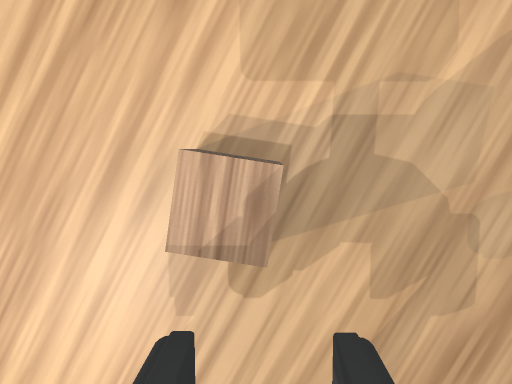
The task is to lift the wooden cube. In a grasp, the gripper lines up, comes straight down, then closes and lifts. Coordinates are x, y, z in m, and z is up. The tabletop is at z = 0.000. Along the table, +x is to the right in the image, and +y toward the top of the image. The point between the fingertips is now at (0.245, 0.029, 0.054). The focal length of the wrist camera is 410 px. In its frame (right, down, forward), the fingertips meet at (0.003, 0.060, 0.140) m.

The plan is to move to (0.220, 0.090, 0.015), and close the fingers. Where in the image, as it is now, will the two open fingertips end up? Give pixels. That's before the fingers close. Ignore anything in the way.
(147, 179) and (258, 179)

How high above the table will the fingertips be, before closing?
0.015 m

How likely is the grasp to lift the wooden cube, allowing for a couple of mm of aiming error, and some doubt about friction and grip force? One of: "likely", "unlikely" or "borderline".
unlikely

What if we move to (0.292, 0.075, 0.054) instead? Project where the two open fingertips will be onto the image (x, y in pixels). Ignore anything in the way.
(334, 234) and (478, 234)

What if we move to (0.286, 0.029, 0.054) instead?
(313, 366) and (451, 367)

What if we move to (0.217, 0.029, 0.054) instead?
(113, 364) and (249, 365)

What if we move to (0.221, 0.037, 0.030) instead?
(144, 314) and (261, 315)
